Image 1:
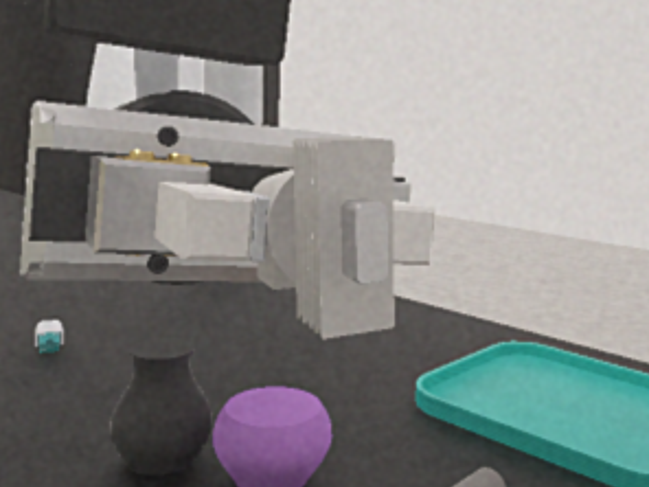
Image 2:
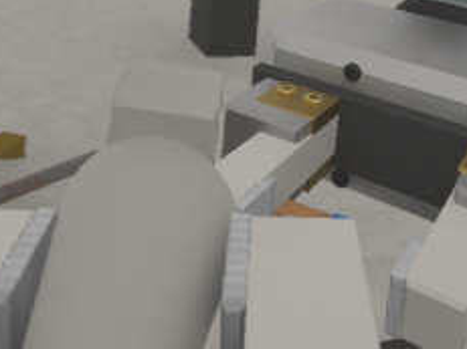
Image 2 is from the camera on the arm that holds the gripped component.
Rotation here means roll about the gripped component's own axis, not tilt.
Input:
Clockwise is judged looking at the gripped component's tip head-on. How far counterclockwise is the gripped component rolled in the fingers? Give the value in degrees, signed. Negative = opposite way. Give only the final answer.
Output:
7
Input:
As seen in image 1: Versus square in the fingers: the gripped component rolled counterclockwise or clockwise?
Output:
counterclockwise
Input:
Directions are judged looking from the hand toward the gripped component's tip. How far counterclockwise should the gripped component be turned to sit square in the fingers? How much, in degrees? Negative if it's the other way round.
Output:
7
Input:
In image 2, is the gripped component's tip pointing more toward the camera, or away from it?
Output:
away
